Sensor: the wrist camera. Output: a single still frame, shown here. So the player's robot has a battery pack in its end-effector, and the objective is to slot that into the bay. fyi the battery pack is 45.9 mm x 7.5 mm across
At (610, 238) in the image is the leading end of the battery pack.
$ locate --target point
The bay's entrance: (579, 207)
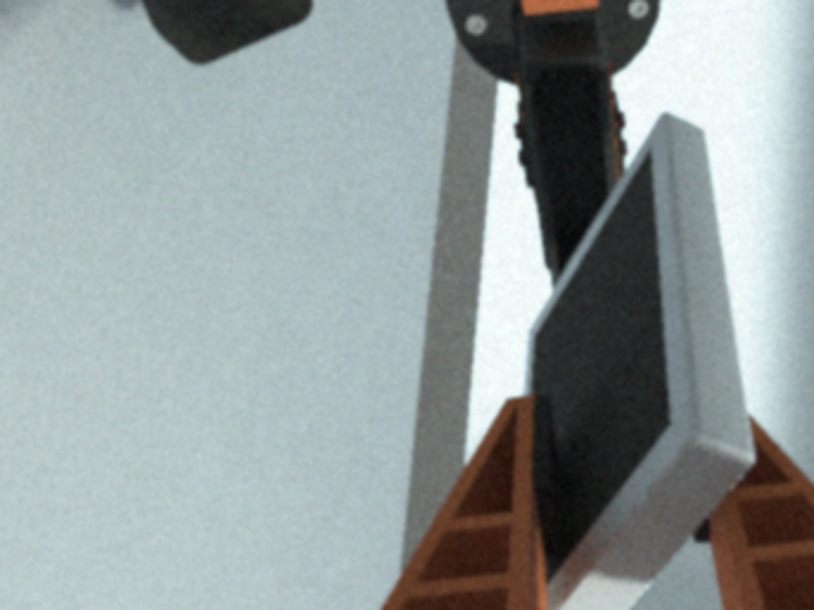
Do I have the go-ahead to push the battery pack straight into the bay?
Not yet. Tilt the battery pack's back end 5° to the right, pivoting on its leading end. Turn it 32° anticlockwise, as seen from its back end. Move the battery pack 4 mm to the left. Then push it straight in.
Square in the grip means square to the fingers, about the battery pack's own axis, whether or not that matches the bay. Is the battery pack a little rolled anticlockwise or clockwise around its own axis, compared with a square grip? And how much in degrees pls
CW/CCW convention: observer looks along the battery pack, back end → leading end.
32° clockwise
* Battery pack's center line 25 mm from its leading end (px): (612, 341)
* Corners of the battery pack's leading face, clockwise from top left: (664, 111), (704, 130), (565, 346), (529, 332)
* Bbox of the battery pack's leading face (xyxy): [529, 111, 704, 346]
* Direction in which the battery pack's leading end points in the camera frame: [-0.03, -0.65, 0.76]
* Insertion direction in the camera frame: [-0.11, -0.64, 0.76]
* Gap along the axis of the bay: 10 mm
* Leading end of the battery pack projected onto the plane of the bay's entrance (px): (605, 204)
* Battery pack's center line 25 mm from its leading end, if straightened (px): (626, 338)
